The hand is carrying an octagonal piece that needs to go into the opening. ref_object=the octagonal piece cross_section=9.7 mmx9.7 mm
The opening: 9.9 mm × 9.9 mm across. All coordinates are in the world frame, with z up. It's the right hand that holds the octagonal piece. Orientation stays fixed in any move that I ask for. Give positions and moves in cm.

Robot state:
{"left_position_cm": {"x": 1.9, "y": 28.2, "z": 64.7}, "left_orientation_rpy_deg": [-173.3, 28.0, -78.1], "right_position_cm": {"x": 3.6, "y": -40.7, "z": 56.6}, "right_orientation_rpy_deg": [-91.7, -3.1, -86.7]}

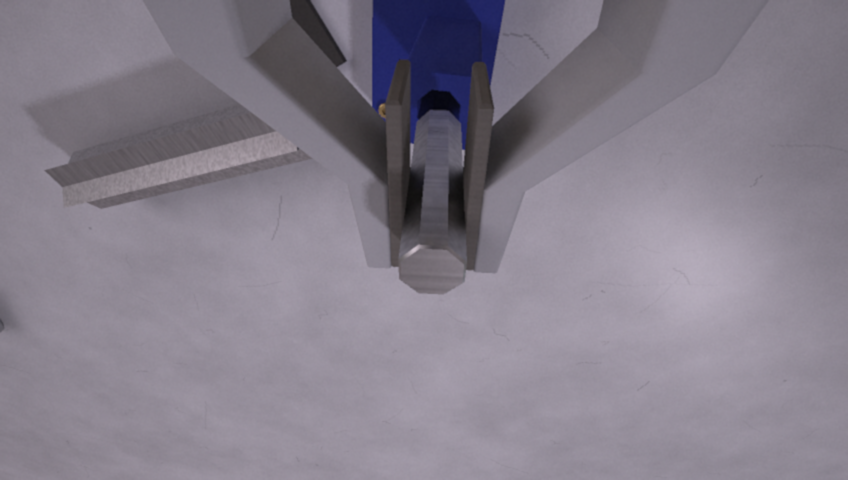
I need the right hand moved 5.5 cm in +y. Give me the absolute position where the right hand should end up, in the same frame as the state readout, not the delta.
{"x": 3.6, "y": -35.2, "z": 56.6}
